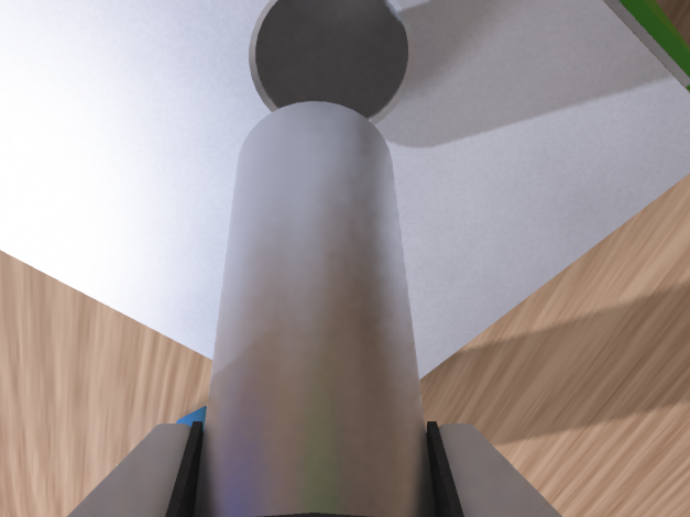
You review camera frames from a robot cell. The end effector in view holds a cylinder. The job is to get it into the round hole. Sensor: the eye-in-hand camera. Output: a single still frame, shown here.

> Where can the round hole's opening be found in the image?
(331, 61)
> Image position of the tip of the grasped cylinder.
(314, 175)
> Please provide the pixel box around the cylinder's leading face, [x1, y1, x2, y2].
[236, 101, 392, 239]
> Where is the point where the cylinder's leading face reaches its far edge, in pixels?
(316, 239)
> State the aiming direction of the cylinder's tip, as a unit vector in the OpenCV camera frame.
[0.00, -0.74, 0.67]
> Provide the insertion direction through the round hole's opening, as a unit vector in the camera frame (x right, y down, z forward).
[0.00, -0.74, 0.67]
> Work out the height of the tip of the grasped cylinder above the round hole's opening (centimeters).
2.04 cm
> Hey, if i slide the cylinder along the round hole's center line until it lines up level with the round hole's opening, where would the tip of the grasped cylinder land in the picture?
(314, 116)
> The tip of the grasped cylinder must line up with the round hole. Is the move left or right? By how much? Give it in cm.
right, 0.34 cm
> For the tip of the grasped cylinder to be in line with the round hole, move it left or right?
right
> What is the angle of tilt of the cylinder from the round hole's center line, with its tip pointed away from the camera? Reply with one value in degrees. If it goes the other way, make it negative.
0
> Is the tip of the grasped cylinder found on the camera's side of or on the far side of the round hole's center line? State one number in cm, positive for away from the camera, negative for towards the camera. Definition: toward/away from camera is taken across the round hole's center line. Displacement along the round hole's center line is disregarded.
1.07
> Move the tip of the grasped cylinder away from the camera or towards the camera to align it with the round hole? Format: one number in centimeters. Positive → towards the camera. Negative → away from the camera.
1.07
